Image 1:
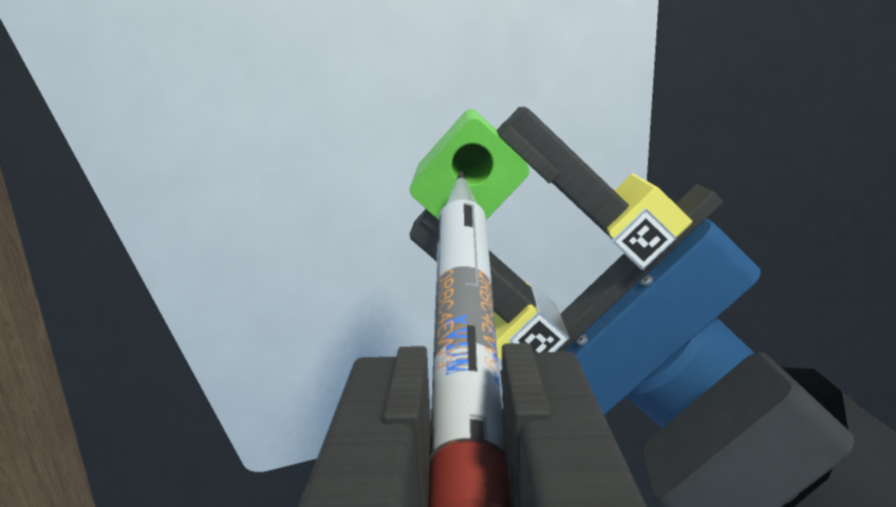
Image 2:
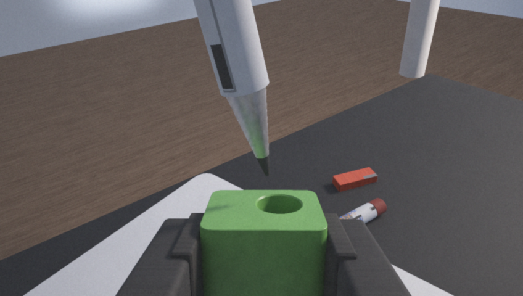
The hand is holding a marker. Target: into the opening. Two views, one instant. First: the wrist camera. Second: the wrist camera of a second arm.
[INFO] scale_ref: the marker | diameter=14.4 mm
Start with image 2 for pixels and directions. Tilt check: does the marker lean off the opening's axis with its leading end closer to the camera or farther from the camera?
Farther
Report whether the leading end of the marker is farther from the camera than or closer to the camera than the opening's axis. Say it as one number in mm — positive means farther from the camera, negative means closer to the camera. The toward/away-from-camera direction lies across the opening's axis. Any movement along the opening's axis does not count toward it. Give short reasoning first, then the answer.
Leading end at [267, 174], opening at [279, 203]
Gap along the axis ≈ 9.1 mm
Pushed straight in, it lands at [267, 200]
Its miss has a component of 2.5 px farther from the camera
Scale that way ≈ 1.24 px/mm
Offset = 2.5 / 1.24 = 2.0 mm
Final answer: 2.0
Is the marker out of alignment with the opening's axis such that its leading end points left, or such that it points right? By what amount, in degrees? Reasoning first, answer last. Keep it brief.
Leading end at [267, 174]
50 mm back along its center line: [226, 16]
If it were straight, that would be at [268, 11]
The difference has a component of 39.1 px left
At about 3.61 px/mm, that's 39.1 / 3.61 = 10.8 mm
Its back end leans asin(10.8 / 50) = 12° that way, so its leading end points right
Final answer: 12° right
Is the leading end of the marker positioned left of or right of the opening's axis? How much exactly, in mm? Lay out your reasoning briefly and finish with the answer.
Leading end at [267, 174], opening at [279, 203]
Gap along the axis ≈ 9.1 mm
Pushed straight in, it lands at [267, 200]
Its miss has a component of 11.9 px left
Scale that way ≈ 3.01 px/mm
Offset = 11.9 / 3.01 = 4.0 mm
Final answer: 4.0 mm left
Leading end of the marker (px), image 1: [460, 173]
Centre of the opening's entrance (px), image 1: [472, 164]
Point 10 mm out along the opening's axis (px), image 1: [473, 169]
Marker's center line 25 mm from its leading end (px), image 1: [461, 211]
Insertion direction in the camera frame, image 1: [0.01, -0.31, 0.95]
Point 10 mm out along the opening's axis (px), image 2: [279, 174]
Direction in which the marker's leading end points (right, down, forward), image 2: [0.22, 0.87, 0.45]
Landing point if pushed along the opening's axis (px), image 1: [460, 168]
